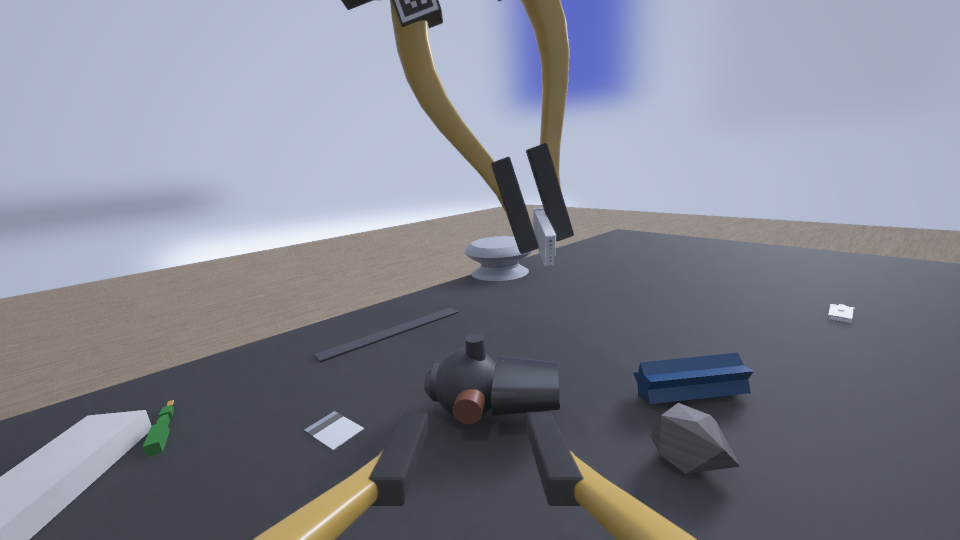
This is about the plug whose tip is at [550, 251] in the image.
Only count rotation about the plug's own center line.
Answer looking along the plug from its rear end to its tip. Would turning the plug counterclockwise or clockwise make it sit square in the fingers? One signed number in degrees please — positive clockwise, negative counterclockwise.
15
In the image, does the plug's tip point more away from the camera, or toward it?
Toward
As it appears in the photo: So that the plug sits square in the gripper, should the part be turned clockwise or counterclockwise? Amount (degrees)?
Counterclockwise, 15°
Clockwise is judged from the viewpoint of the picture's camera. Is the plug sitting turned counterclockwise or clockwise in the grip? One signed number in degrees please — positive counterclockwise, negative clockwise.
-15
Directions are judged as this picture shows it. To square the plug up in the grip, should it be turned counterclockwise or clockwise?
Counterclockwise
